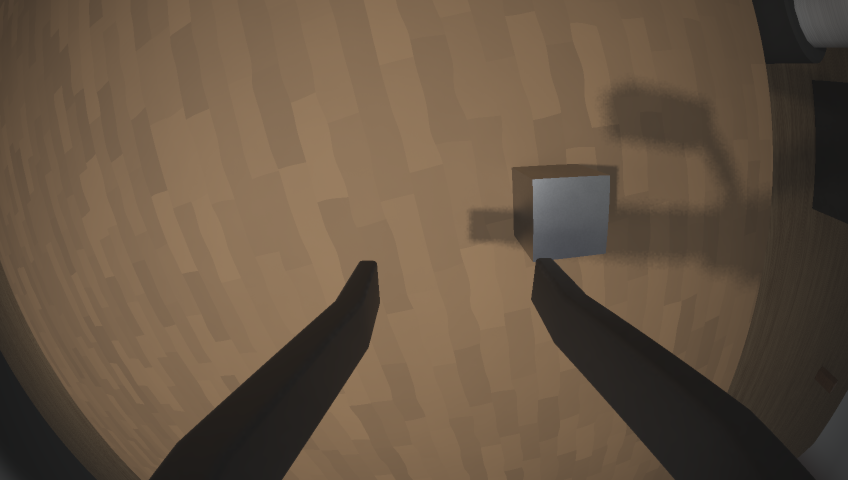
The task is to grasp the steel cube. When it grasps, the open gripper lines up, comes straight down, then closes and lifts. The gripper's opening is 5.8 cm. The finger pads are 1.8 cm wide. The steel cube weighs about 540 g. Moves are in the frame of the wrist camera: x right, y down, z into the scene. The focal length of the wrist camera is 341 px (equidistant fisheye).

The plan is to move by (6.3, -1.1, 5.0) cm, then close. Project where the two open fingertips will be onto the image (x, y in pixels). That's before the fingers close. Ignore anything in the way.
(511, 250) and (608, 248)

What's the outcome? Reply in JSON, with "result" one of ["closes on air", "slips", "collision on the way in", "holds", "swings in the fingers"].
{"result": "holds"}

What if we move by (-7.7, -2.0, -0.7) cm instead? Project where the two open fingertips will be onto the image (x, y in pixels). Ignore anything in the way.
(195, 229) and (323, 225)

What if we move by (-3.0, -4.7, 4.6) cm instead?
(333, 180) and (446, 177)
